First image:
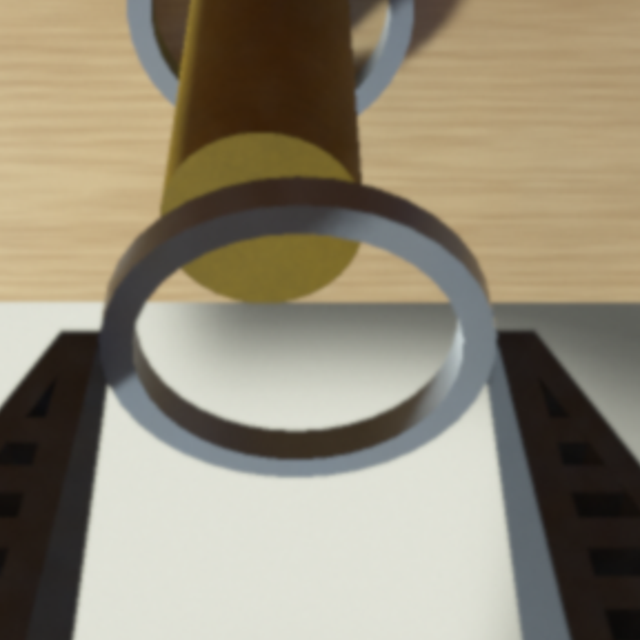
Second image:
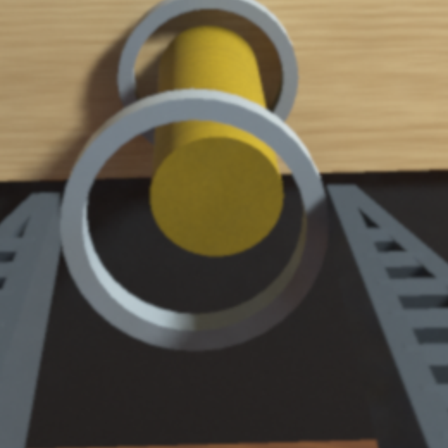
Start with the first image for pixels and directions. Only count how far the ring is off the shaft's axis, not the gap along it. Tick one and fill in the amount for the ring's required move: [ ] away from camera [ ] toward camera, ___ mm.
Toward camera, 4.4 mm
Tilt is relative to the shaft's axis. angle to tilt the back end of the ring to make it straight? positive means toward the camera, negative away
+6°
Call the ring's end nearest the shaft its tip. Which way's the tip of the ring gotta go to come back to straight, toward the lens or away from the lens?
Away
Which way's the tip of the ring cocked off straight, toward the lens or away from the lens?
Toward
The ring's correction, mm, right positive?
-3.9 mm
